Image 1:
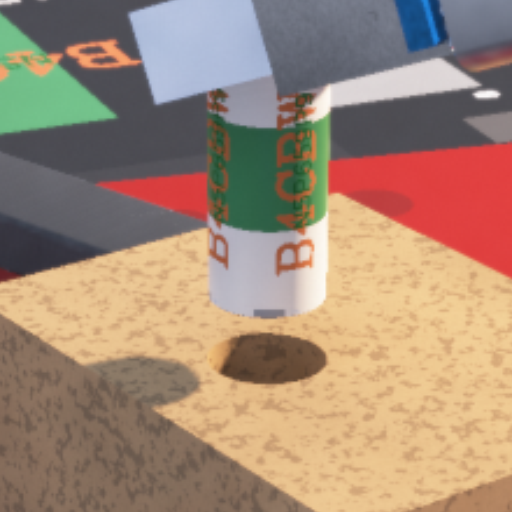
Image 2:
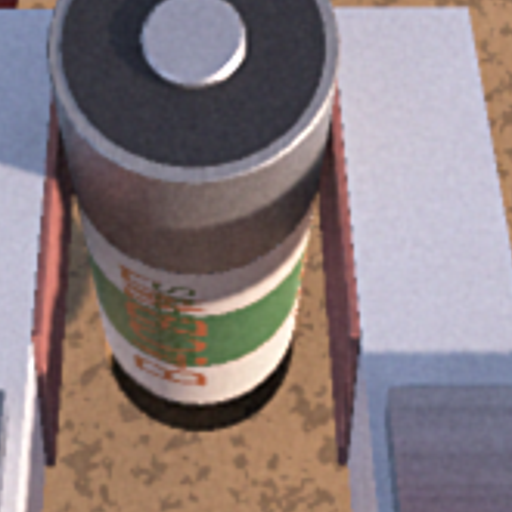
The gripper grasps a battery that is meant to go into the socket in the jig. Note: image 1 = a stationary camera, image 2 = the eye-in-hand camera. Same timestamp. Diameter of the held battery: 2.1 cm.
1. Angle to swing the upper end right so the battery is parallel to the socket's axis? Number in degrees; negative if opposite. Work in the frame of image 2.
0

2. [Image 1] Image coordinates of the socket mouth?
(267, 358)

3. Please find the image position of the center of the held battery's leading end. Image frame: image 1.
(266, 295)

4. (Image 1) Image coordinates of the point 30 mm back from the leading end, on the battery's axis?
(268, 135)

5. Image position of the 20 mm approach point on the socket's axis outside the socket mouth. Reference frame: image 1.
(268, 255)

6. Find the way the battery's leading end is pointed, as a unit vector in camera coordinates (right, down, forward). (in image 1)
[-0.02, 0.86, 0.51]

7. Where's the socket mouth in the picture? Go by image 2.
(199, 339)

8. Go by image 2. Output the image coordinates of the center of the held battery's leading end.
(198, 309)

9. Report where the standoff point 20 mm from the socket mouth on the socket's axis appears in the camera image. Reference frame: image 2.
(200, 290)

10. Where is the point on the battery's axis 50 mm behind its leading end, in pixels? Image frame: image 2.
(195, 144)

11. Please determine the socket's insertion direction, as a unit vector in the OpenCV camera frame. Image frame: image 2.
[-0.01, 0.36, 0.93]

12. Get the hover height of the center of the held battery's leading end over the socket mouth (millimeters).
12.3 mm

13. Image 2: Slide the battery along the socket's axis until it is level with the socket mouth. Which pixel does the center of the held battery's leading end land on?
(198, 338)

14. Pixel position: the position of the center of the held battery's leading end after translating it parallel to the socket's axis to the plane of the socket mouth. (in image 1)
(266, 358)
